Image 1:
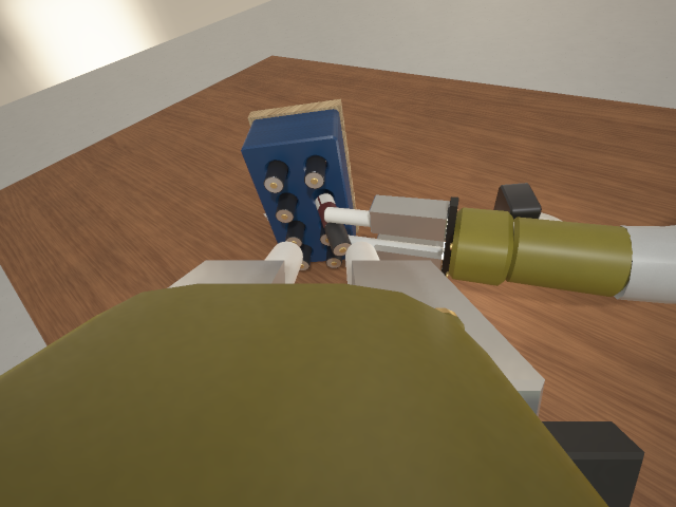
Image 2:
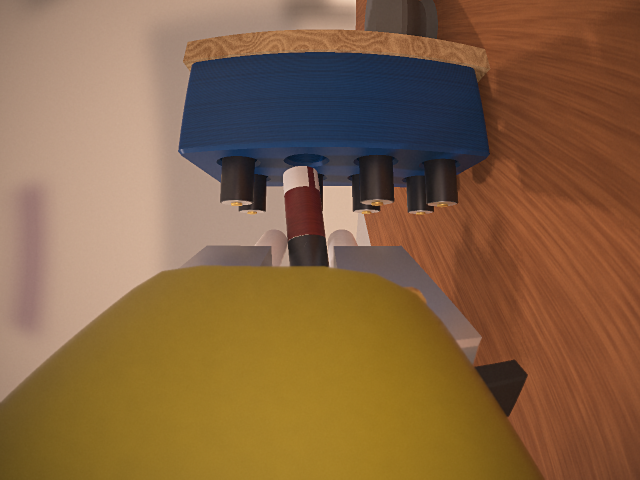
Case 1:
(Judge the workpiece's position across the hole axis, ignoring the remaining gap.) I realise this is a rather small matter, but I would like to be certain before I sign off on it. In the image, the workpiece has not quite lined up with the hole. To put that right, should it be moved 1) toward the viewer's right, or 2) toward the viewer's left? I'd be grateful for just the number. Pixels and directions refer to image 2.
1

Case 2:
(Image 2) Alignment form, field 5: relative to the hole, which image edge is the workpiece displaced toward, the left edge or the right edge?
Left edge

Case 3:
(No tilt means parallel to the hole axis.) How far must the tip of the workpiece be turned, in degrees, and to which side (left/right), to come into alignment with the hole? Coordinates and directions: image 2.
5 degrees, right

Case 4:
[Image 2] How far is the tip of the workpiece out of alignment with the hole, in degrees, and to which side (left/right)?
5 degrees, left

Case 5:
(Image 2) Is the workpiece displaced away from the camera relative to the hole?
No

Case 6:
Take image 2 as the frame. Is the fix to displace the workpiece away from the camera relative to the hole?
Yes

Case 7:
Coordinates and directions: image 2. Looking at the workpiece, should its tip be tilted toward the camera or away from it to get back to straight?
toward

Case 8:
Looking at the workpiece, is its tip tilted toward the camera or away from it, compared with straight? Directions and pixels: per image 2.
away

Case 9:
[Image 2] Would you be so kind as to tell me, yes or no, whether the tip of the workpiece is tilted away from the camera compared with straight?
Yes
